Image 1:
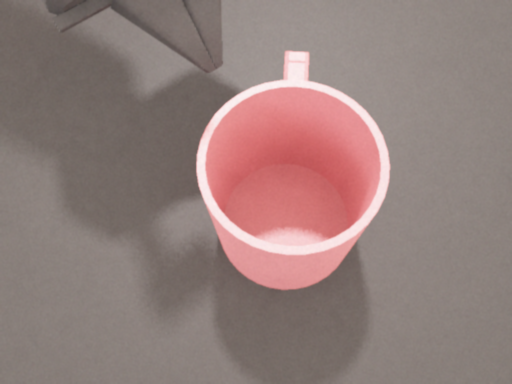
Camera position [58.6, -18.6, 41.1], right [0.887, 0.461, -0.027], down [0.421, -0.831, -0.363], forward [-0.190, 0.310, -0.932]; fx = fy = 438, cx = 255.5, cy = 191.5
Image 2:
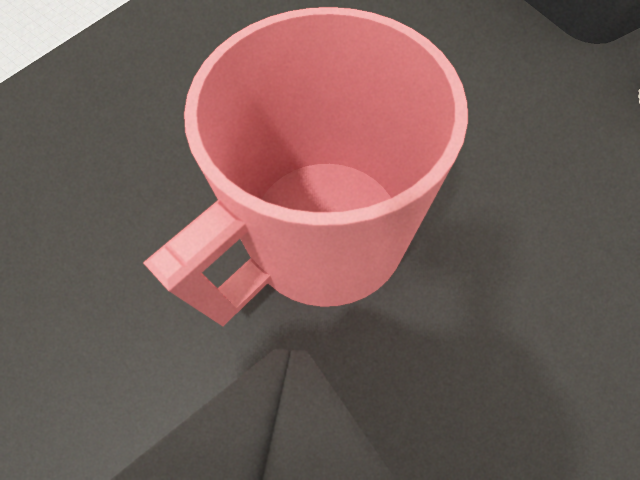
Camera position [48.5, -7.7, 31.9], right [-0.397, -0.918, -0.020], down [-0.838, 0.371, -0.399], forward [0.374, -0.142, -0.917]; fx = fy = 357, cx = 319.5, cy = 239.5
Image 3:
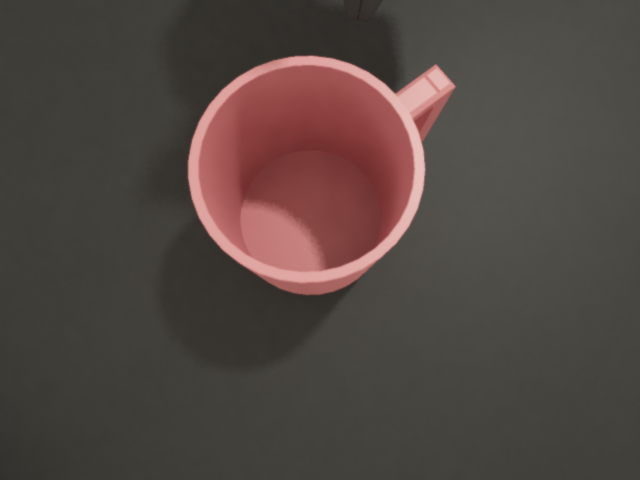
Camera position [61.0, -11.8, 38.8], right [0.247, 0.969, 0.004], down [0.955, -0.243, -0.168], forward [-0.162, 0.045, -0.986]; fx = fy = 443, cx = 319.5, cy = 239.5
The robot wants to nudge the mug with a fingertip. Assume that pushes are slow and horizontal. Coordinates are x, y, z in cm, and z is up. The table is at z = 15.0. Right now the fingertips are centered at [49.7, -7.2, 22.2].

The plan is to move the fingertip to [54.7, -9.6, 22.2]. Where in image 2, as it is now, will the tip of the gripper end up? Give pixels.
[303, 176]

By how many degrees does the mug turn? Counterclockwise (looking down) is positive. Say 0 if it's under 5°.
0

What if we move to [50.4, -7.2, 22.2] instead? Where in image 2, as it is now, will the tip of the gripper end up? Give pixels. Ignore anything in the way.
[281, 332]

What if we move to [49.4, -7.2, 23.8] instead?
[290, 365]

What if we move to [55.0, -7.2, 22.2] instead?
[229, 195]

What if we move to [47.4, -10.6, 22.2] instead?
[451, 389]

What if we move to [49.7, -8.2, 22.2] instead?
[326, 340]

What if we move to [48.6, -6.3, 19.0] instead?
[288, 410]

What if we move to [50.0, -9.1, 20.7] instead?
[348, 327]

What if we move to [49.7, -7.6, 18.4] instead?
[310, 362]
